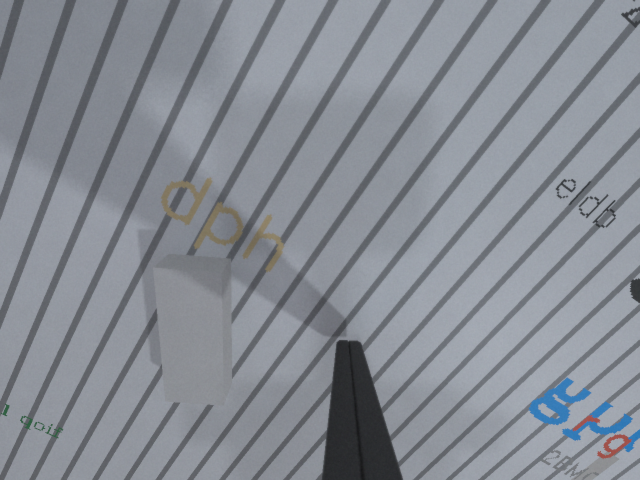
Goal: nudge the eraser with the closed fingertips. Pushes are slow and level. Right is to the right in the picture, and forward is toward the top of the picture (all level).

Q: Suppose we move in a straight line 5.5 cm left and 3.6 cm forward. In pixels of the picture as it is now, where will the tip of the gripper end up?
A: (179, 251)

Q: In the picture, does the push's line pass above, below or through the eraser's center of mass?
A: Above it

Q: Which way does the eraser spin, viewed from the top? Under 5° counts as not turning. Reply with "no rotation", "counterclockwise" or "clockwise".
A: counterclockwise
